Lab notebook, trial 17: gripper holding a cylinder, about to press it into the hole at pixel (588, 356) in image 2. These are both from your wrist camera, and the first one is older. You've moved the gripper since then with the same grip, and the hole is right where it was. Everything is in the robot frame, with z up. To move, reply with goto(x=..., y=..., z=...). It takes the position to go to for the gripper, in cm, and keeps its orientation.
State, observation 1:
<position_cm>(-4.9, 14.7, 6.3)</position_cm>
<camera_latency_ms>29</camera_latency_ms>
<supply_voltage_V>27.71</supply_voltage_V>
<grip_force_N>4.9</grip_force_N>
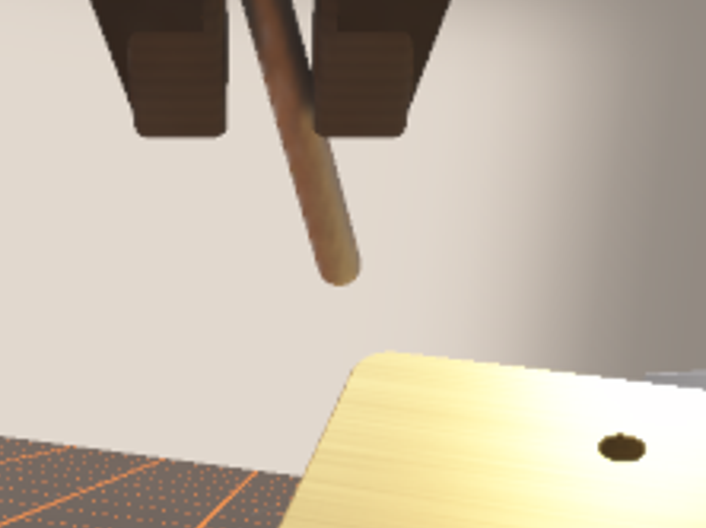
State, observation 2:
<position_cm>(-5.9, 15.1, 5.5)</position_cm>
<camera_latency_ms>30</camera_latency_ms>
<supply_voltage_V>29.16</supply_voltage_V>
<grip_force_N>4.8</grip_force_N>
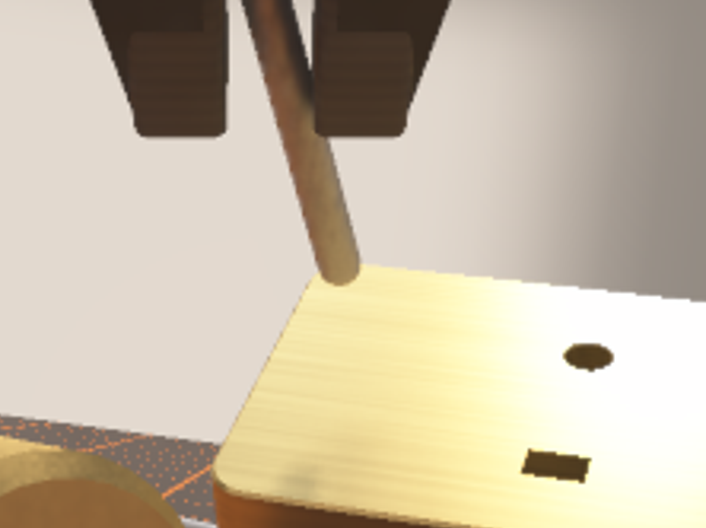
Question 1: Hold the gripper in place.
goto(x=-5.9, y=15.1, z=5.5)
